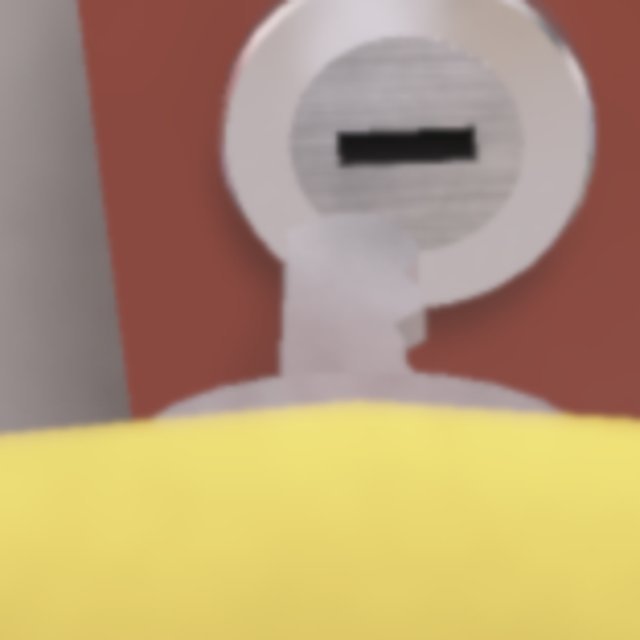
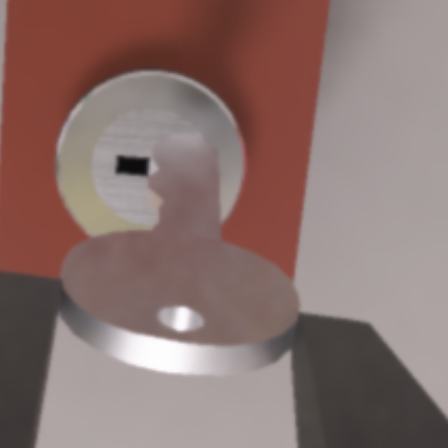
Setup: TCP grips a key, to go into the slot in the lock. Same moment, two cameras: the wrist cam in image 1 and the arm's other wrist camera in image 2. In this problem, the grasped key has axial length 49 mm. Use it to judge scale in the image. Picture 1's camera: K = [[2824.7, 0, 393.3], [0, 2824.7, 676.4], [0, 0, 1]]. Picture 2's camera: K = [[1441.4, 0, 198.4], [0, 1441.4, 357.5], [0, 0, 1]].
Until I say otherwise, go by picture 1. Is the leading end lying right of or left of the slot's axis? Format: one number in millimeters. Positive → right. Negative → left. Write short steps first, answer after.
Leading end at [355, 228], slot at [406, 146]
Gap along the axis ≈ 2.7 mm
Pushed straight in, it lands at [357, 207]
Its miss has a component of 45.3 px left
Scale that way ≈ 16.98 px/mm
Offset = 45.3 / 16.98 = 2.7 mm
Answer: -2.7
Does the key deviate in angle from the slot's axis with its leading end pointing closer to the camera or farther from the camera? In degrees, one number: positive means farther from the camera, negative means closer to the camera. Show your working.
If it were straight, the key would be seen about 27° from end-on
It's seen about 18° from end-on
Its tail end leans 27 - 18 = 9° closer to the camera, so its leading end points farther from the camera
Answer: 9
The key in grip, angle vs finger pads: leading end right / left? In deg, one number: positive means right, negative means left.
0
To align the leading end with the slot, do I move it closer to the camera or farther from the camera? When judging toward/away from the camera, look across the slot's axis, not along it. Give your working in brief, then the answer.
Picture 1: leading end at [355, 228], slot at [406, 146]
Picture 2: leading end at [183, 142], slot at [151, 167]
Let g be the gap along the axis, d the offset away from picture 1's camera, and s the offset to the right in picture 1
s ≈ -2.7 mm
In picture 1 it looks 4.9 mm out along the axis: 0.43 g + 0.9 d + 0.02 s = 4.9
In picture 2 it looks -2.2 mm out along the axis: 0.24 g - 0.91 d - 0.35 s = -2.2
Solving: g = 2.8 mm, d = 4.2 mm
Answer: closer
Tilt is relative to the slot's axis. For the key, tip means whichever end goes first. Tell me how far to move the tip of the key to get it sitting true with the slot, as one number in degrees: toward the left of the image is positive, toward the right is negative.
-2°
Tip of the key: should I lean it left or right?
Right.
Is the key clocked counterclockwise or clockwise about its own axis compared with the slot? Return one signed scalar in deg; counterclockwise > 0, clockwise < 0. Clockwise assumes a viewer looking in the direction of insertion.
-3
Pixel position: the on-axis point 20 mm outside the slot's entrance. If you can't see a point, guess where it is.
[397, 311]
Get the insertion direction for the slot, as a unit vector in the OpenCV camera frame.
[0.03, -0.59, 0.81]
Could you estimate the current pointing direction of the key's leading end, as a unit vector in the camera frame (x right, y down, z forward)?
[-0.02, -0.45, 0.89]
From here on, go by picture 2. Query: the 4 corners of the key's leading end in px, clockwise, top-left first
[174, 133], [194, 136], [192, 151], [171, 148]
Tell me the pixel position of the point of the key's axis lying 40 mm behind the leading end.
[178, 308]
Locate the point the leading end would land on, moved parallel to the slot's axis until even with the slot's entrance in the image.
[181, 137]
